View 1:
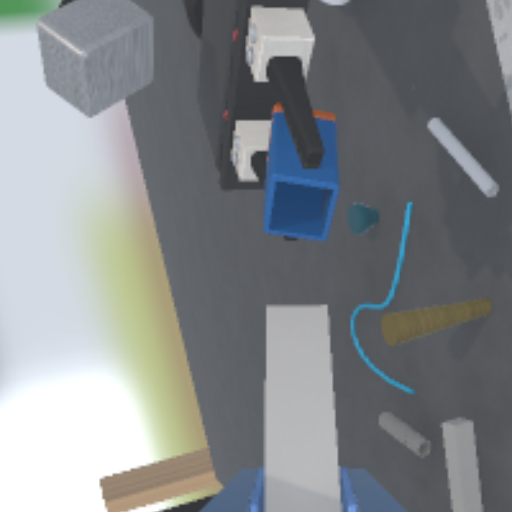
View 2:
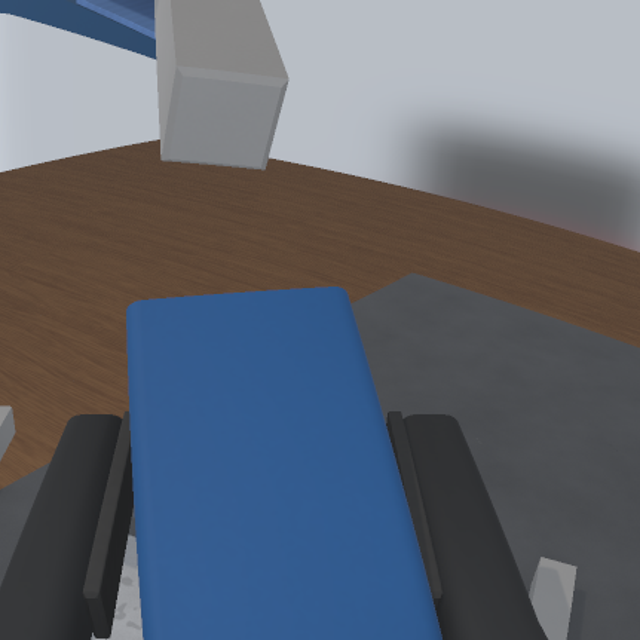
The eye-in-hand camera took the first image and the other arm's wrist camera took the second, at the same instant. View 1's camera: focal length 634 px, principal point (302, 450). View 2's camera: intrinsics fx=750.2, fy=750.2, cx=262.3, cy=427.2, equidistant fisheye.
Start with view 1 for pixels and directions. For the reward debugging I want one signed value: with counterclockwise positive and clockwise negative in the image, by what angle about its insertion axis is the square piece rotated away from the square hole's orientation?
10°
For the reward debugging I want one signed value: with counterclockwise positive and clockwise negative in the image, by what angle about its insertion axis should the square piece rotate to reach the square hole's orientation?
-10°
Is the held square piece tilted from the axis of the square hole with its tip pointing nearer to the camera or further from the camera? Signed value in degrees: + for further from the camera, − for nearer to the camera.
-1
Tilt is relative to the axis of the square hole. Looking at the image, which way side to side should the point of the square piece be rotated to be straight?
Right
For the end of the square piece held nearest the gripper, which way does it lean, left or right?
right
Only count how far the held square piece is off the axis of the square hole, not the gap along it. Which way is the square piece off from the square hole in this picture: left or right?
left
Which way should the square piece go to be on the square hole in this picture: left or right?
right
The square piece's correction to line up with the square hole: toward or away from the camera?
Toward
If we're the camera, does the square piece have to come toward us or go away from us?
toward us
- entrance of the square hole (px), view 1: (300, 210)
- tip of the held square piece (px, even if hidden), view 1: (296, 324)
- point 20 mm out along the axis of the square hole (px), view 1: (300, 247)
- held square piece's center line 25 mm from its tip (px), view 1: (298, 386)
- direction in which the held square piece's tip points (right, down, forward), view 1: [-0.03, -0.84, 0.54]
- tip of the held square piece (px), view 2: (223, 123)
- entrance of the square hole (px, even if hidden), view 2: (236, 363)
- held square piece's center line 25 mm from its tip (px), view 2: (212, 61)
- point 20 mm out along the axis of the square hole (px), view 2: (219, 251)
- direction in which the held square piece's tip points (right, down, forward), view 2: [0.13, 0.80, -0.59]
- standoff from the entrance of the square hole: 52.7 mm
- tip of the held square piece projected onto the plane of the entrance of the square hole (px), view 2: (268, 358)
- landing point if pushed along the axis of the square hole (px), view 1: (297, 219)
